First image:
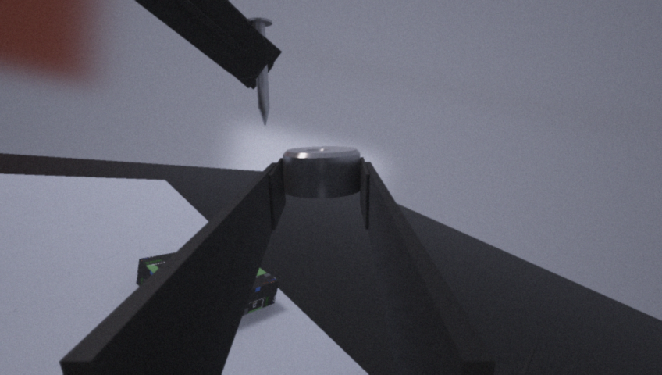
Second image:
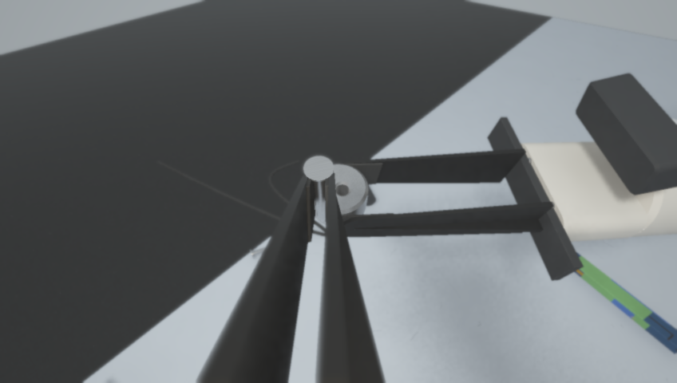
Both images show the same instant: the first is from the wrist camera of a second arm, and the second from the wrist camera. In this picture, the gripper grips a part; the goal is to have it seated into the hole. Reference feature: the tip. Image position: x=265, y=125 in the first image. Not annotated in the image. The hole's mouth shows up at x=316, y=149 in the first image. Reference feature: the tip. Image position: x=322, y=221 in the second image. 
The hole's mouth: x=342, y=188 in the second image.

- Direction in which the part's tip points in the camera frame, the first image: [0.02, 0.98, 0.21]
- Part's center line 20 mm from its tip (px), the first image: x=262, y=81
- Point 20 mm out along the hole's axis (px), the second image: x=343, y=168
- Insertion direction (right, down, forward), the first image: [0.02, 0.98, 0.21]

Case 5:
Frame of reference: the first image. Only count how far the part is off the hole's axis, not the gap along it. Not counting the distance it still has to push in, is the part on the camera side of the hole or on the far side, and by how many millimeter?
On the far side, 16.2 mm.
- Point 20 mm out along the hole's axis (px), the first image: x=315, y=102
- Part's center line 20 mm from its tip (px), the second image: x=321, y=200
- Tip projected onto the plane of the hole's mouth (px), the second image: x=323, y=230
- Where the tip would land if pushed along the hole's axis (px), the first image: x=266, y=148

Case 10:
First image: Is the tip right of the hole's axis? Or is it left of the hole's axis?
Left
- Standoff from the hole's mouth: 10.7 mm

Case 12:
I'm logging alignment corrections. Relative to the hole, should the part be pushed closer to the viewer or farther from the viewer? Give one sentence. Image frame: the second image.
It should be pushed farther from the viewer.

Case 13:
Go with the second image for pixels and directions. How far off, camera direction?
25.6 mm too close to the camera.
